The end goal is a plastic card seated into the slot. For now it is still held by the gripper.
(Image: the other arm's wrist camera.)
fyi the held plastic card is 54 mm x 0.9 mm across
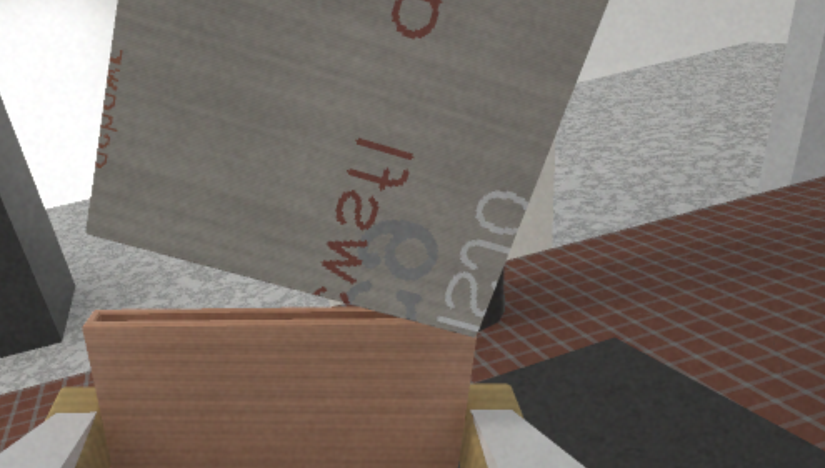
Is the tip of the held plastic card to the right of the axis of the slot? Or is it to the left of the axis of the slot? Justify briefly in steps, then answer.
Tip at [286, 287], slot at [279, 314]
Gap along the axis ≈ 7.8 mm
Pushed straight in, it lands at [288, 339]
Its miss has a component of 7.7 px to the right
Scale that way ≈ 6.8 px/mm
Offset = 7.7 / 6.8 = 1.1 mm
Answer: Right
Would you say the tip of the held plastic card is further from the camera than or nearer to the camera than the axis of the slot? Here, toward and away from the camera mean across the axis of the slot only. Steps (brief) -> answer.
Tip at [286, 287], slot at [279, 314]
Gap along the axis ≈ 7.8 mm
Pushed straight in, it lands at [288, 339]
Its miss has a component of 24.9 px nearer to the camera
Scale that way ≈ 2.91 px/mm
Offset = 24.9 / 2.91 = 8.6 mm
Answer: Nearer
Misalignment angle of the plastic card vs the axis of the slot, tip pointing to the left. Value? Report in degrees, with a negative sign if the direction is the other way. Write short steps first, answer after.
Tip at [286, 287]
30 mm back along its center line: [351, 42]
If it were straight, that would be at [278, 30]
The difference has a component of 75.0 px to the right
At about 8.8 px/mm, that's 75.0 / 8.8 = 8.5 mm
Its rear end leans asin(8.5 / 30) = 16° that way, so its tip points to the left
Answer: 16
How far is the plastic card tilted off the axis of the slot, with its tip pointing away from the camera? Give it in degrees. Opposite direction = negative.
-8
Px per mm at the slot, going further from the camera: 2.7
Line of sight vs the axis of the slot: 66°
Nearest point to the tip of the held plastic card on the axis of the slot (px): [277, 265]
